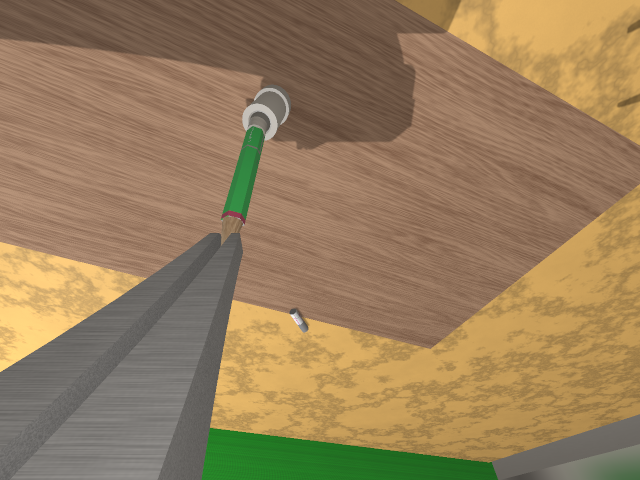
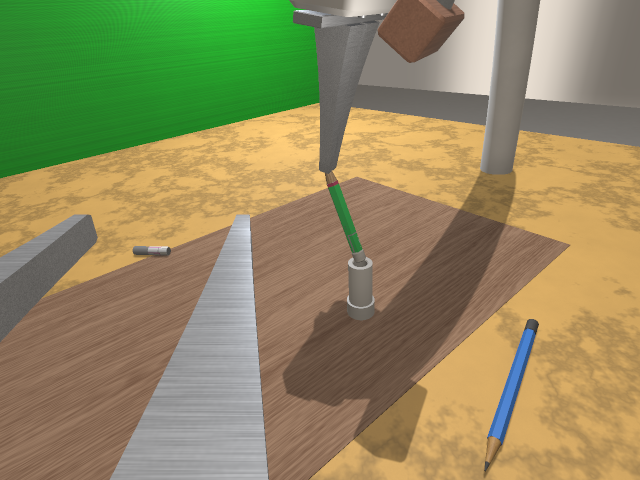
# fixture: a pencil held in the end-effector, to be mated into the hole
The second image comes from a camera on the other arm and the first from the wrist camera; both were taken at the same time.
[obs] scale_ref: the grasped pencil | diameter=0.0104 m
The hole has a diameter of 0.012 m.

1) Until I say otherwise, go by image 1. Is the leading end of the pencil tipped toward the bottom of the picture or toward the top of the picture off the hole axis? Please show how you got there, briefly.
Leading end at (258, 123)
50 mm back along its center line: (241, 187)
If it were straight, that would be at (234, 155)
The difference has a component of 35.5 px toward the bottom of the picture
At about 2.09 px/mm, that's 35.5 / 2.09 = 17.0 mm
Its rear end leans asin(17.0 / 50) = 20° that way, so its leading end points toward the top of the picture
So: up
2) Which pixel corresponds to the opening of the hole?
(259, 123)
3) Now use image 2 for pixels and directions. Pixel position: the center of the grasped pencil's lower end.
(360, 260)
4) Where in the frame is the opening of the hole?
(360, 262)
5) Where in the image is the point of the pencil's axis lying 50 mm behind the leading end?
(340, 206)
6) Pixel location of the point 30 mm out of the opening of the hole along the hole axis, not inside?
(359, 231)
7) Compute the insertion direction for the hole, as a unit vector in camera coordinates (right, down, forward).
[0.06, 0.88, 0.48]
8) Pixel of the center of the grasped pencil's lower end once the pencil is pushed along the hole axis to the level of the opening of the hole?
(360, 262)
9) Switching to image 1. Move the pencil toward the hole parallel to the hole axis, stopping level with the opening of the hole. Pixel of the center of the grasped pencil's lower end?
(259, 122)
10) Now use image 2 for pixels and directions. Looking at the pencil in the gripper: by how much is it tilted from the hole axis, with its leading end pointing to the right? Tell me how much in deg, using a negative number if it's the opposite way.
18
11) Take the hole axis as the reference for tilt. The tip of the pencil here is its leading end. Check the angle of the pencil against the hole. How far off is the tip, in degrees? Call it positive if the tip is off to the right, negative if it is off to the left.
+18°
